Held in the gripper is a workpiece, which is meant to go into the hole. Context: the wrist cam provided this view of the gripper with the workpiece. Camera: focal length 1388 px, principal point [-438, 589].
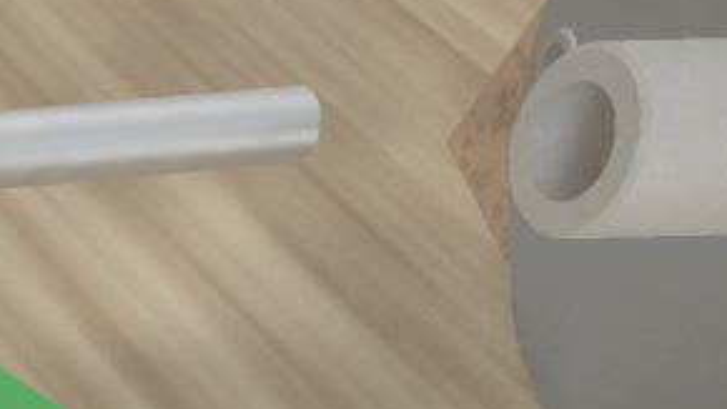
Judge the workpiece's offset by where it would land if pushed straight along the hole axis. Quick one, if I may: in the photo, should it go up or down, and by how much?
Down, 1.8 mm

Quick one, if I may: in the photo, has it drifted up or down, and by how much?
Up, 1.8 mm

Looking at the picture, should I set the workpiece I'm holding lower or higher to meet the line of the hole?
lower

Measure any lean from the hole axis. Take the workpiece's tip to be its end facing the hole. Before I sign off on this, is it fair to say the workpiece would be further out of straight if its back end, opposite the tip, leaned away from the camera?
No

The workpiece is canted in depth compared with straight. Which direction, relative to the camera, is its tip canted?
Away from the camera

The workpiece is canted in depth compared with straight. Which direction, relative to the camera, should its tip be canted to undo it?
Toward the camera

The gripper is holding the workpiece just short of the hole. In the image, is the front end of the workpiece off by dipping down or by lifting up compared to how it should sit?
up

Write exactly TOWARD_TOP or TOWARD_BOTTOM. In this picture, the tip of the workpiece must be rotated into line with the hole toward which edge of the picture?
TOWARD_BOTTOM

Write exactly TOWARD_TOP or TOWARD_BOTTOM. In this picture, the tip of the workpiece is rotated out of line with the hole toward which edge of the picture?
TOWARD_TOP

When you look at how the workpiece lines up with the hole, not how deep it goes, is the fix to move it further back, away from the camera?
No

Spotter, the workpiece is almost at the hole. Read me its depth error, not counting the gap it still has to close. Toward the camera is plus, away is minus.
-16.9 mm

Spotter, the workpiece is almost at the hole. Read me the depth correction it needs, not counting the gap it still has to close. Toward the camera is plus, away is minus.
+16.9 mm
